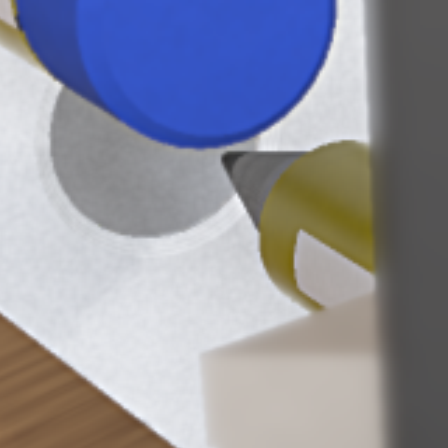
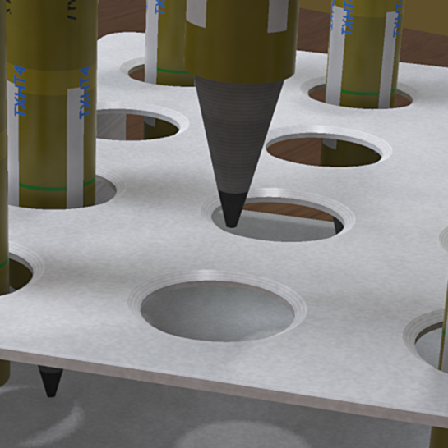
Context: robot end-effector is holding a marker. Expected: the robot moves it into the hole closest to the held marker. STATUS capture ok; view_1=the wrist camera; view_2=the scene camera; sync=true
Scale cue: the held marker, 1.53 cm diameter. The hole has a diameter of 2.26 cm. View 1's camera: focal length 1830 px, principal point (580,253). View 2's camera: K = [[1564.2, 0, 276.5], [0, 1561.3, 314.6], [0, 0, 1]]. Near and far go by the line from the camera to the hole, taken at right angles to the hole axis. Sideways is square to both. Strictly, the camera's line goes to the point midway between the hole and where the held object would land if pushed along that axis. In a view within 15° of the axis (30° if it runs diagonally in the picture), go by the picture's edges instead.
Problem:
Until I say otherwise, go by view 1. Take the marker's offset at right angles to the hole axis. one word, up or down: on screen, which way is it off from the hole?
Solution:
up

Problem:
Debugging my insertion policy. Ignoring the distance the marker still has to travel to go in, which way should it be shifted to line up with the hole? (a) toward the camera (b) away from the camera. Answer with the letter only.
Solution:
a
